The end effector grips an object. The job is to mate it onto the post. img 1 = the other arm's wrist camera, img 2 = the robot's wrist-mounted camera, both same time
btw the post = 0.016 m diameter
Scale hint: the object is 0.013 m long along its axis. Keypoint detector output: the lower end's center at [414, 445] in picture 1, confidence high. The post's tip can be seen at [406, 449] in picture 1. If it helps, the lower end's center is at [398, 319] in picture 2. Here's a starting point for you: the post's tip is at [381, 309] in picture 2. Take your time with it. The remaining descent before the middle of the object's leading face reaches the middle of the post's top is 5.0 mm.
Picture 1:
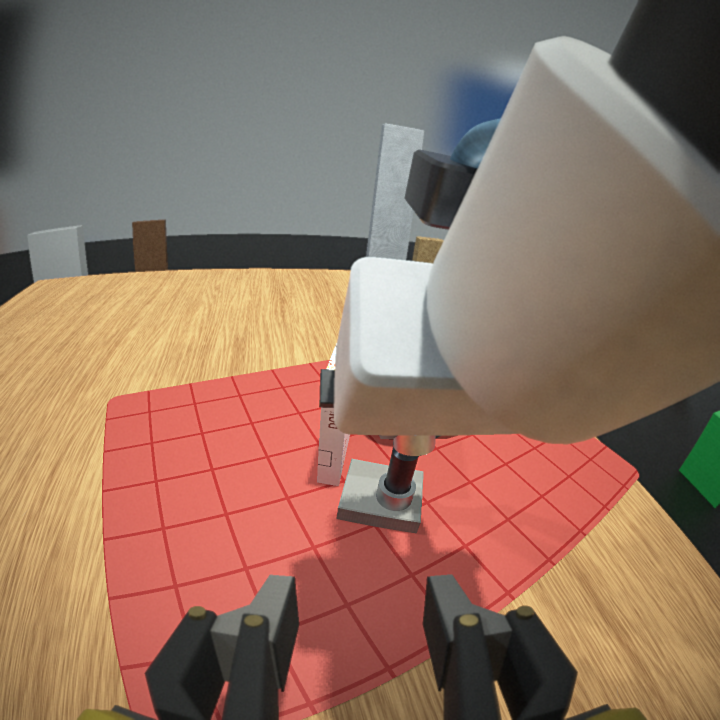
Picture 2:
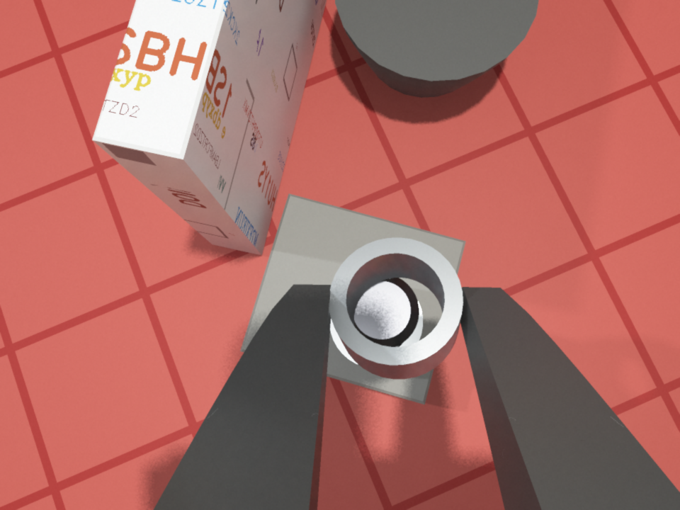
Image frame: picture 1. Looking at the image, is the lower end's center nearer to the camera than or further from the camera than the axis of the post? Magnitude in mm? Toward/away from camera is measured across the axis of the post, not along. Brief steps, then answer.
Lower end at [414, 445], post at [406, 449]
Gap along the axis ≈ 5.0 mm
Pushed straight on, it lands at [412, 451]
Its miss has a component of 1.1 px nearer to the camera
Scale that way ≈ 1.13 px/mm
Offset = 1.1 / 1.13 = 1.0 mm
Final answer: Nearer, 1.0 mm
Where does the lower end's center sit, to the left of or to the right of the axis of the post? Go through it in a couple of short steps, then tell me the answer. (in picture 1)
Lower end at [414, 445], post at [406, 449]
Gap along the axis ≈ 5.0 mm
Pushed straight on, it lands at [412, 451]
Its miss has a component of 6.4 px to the right
Scale that way ≈ 1.73 px/mm
Offset = 6.4 / 1.73 = 3.7 mm
Final answer: Right
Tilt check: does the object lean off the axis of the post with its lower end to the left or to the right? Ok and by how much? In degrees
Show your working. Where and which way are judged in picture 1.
Lower end at [414, 445]
10 mm back along its center line: [414, 429]
If it were straight, that would be at [417, 431]
The difference has a component of 3.2 px to the left
At about 1.8 px/mm, that's 3.2 / 1.8 = 1.8 mm
Its rear end leans asin(1.8 / 10) = 10° that way, so its lower end points to the right
Final answer: Right, 10°
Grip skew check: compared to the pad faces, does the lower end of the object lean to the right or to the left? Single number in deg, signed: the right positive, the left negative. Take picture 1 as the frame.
7
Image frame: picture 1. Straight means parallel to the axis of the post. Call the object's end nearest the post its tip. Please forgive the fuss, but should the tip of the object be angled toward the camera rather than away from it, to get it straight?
No
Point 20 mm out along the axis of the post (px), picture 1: [413, 422]
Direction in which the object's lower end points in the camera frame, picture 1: [0.03, 0.95, 0.30]
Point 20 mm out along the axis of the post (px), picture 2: [386, 299]
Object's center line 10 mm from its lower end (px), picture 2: [395, 303]
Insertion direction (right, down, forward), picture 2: [0.02, 0.18, 0.98]
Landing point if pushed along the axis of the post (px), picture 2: [396, 321]
